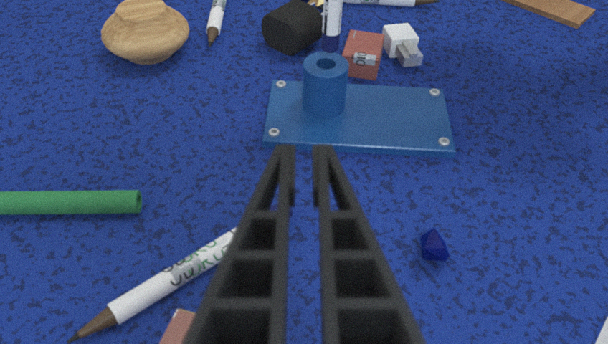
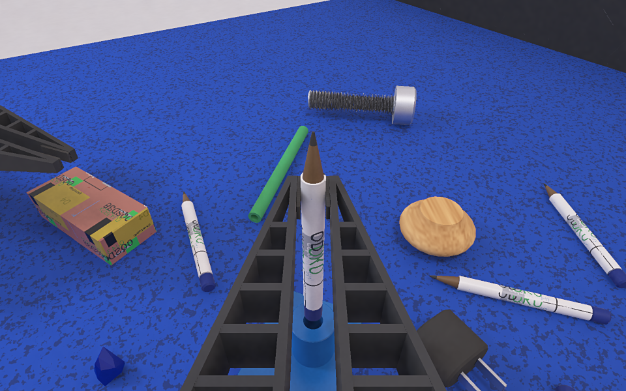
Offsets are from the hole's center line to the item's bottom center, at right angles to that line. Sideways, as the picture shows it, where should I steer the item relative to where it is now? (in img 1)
Further left
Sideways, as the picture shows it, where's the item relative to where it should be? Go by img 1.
Too far right
